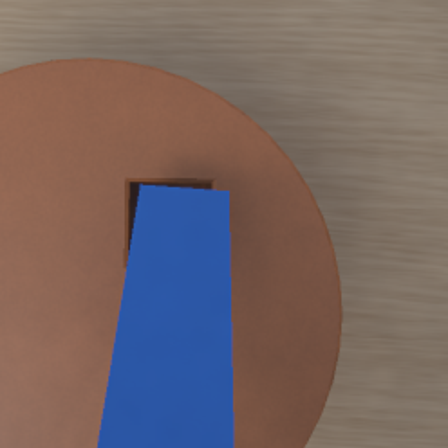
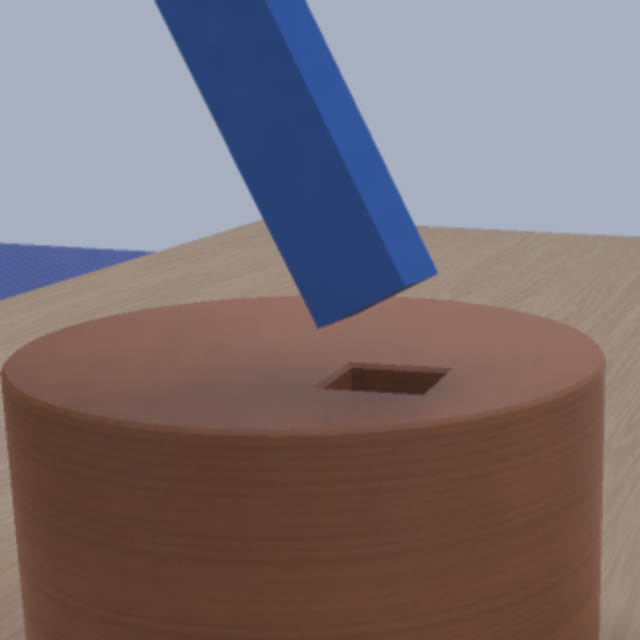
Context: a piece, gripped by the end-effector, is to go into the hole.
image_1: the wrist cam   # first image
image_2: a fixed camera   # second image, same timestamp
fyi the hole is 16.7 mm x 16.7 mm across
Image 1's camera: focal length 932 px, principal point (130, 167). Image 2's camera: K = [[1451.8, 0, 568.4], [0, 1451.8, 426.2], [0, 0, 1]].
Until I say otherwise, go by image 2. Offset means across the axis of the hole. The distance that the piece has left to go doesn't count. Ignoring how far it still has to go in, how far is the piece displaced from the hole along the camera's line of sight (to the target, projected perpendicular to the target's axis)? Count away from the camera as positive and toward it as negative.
-1.7 mm
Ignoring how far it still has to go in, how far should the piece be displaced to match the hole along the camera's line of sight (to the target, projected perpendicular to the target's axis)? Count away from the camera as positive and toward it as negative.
+1.7 mm
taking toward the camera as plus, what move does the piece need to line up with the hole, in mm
-1.7 mm
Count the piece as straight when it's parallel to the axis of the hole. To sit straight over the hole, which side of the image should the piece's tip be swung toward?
Left
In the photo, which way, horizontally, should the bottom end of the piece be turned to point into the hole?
Left
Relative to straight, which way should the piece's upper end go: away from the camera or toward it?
Its upper end should go toward the camera.
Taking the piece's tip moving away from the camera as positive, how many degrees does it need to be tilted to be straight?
13.3°
